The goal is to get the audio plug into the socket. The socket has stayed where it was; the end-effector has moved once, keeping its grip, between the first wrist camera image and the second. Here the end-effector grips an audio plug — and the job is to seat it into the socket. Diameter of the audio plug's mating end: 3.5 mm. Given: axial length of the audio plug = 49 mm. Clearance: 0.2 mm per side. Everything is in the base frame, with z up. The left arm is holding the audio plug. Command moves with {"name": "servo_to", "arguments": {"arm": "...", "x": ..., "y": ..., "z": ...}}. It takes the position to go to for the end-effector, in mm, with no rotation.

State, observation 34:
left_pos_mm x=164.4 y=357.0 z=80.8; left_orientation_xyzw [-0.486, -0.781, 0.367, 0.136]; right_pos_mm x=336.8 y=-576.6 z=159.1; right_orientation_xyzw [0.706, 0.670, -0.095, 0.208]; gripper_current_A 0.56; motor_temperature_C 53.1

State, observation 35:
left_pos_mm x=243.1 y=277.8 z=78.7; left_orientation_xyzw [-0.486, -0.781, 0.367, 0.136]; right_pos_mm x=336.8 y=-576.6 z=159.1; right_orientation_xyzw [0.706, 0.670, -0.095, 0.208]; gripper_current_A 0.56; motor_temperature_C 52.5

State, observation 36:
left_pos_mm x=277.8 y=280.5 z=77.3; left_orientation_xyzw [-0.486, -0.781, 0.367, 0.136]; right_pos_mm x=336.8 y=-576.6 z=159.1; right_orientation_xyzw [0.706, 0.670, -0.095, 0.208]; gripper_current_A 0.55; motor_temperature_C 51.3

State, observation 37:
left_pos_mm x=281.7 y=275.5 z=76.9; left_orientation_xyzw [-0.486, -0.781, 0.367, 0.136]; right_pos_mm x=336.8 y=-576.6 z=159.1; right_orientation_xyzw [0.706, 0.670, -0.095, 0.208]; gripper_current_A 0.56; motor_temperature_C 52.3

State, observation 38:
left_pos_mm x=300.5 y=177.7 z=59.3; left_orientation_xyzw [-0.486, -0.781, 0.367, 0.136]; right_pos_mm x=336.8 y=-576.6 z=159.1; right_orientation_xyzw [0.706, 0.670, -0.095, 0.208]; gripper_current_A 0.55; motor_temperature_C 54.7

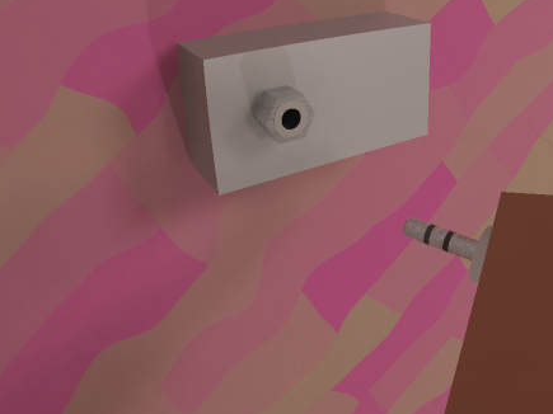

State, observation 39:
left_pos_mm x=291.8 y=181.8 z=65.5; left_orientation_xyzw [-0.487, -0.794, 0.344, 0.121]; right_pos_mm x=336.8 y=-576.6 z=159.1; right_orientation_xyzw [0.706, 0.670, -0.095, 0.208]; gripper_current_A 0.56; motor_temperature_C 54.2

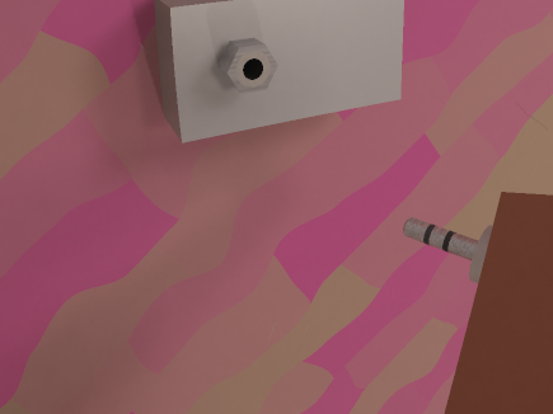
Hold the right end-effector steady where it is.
{"name": "servo_to", "arguments": {"arm": "right", "x": 336.8, "y": -576.6, "z": 159.1}}

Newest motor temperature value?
54.2 C
